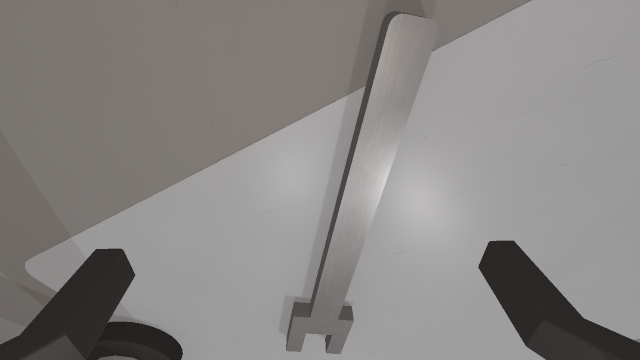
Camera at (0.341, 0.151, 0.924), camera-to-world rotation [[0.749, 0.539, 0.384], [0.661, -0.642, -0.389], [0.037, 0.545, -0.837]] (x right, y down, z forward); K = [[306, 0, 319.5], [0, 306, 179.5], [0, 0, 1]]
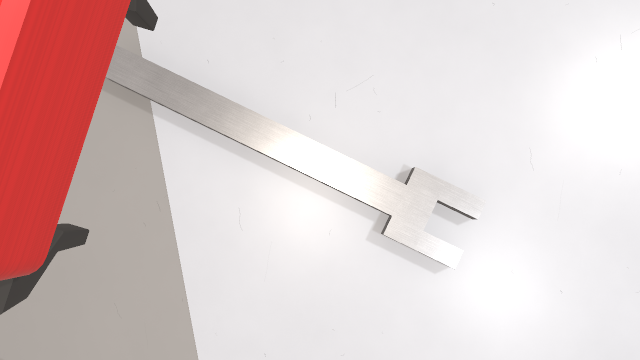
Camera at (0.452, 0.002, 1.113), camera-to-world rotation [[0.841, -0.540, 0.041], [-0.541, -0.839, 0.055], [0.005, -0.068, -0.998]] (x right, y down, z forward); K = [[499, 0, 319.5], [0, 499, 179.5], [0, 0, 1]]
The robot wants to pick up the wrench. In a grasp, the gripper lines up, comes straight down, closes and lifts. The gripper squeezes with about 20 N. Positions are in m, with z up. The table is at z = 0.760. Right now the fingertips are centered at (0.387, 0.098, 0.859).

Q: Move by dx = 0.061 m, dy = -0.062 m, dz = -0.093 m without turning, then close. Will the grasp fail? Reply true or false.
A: false
